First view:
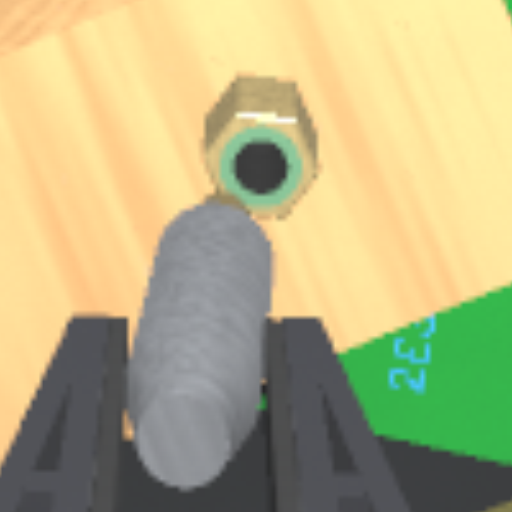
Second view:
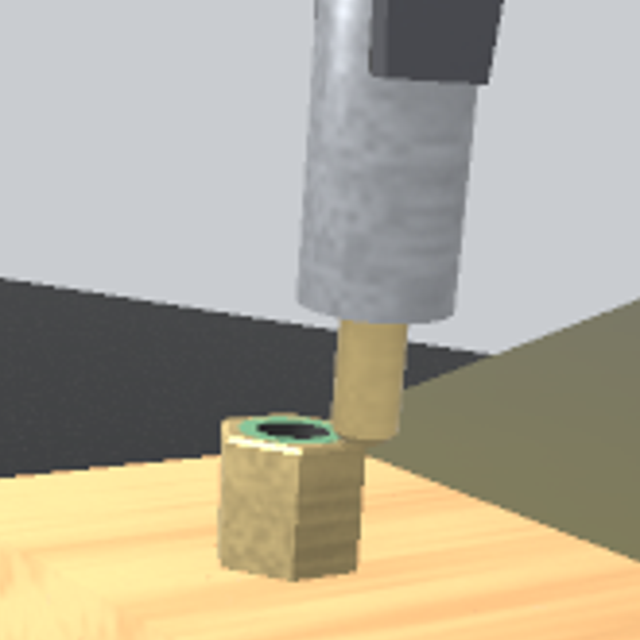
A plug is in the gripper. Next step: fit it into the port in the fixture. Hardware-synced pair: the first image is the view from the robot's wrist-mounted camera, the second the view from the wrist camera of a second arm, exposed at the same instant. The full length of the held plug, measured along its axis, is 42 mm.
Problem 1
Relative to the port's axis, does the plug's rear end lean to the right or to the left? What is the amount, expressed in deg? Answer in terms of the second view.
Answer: Right, 1 degree
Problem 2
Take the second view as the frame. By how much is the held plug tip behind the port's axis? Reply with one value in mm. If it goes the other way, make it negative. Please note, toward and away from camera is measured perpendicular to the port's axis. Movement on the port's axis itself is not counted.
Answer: -3
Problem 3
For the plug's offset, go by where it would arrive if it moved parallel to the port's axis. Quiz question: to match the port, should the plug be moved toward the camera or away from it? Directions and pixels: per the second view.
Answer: Away from it
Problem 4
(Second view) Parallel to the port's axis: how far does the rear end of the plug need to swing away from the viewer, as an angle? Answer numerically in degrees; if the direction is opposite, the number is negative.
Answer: 4
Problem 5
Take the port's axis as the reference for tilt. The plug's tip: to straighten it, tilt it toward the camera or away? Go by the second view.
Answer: Toward, by 4°.
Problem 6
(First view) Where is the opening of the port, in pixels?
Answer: (260, 167)
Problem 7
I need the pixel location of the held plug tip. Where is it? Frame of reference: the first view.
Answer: (224, 212)
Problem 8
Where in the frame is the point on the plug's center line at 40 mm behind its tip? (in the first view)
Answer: (184, 429)
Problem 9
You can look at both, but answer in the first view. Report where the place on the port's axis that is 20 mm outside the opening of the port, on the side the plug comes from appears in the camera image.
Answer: (260, 258)
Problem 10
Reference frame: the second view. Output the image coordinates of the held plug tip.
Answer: (363, 439)
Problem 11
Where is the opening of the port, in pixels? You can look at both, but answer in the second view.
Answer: (293, 430)
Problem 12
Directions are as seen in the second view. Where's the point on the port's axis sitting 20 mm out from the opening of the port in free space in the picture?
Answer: (307, 180)
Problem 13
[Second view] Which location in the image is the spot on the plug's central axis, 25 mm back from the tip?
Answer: (391, 120)
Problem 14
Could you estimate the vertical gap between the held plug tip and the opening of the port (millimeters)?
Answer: 0 mm
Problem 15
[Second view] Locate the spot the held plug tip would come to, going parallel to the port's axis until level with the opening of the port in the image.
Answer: (363, 443)
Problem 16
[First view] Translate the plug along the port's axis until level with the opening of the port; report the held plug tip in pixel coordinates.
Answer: (224, 211)
